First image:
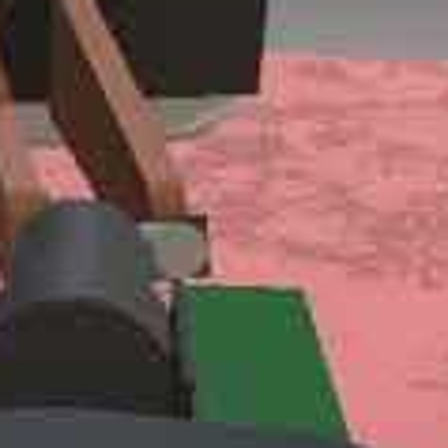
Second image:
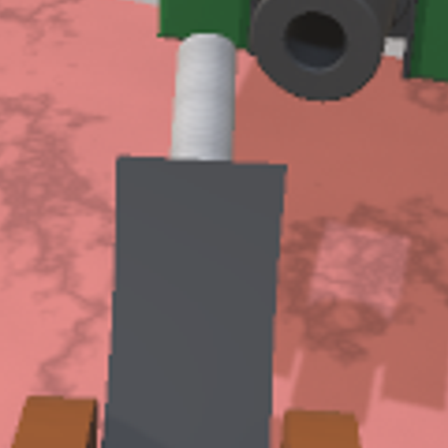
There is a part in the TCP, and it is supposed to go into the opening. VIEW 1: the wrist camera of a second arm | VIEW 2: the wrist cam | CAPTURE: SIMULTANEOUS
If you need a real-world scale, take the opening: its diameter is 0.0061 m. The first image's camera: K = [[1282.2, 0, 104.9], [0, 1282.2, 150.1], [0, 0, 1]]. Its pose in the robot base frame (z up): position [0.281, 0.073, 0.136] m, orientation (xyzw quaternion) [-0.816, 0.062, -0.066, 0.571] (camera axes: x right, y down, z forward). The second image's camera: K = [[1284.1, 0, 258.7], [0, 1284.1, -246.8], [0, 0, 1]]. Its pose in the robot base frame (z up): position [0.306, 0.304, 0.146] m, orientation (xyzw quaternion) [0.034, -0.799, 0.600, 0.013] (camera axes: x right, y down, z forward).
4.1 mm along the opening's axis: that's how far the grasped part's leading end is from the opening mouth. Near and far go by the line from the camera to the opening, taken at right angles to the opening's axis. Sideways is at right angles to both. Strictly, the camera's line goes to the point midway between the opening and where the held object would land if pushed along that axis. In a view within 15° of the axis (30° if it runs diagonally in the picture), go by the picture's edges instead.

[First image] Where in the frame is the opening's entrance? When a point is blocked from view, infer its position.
[80, 260]
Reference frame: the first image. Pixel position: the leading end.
[180, 251]
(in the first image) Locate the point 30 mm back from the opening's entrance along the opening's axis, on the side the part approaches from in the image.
[85, 151]
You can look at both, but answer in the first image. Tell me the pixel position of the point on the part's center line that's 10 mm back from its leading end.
[155, 250]
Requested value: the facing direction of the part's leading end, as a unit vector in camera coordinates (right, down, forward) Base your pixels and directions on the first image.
[0.22, -0.07, -0.97]
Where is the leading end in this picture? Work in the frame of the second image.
[207, 50]
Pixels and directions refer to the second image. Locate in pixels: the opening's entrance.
[315, 42]
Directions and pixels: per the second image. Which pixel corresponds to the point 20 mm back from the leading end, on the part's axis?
[197, 236]
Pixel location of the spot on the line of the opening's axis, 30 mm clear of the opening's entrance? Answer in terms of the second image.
[251, 214]
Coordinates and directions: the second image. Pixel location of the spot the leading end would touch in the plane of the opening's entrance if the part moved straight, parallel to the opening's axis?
[217, 32]
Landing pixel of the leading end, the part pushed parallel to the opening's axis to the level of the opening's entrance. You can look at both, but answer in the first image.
[182, 269]
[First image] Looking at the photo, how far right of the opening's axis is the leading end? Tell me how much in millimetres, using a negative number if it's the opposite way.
10.1
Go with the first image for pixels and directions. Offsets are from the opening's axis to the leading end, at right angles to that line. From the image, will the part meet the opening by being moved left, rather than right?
Yes
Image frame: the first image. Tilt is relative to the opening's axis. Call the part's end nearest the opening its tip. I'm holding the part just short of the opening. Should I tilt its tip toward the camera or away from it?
Away from the camera.
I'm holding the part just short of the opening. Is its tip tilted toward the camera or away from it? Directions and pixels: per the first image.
Toward the camera.
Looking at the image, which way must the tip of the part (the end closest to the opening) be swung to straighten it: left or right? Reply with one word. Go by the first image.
left
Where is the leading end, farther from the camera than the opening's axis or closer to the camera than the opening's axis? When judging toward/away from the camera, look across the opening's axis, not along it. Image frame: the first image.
farther
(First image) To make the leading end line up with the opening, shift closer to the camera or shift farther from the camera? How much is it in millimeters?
1.5 mm closer
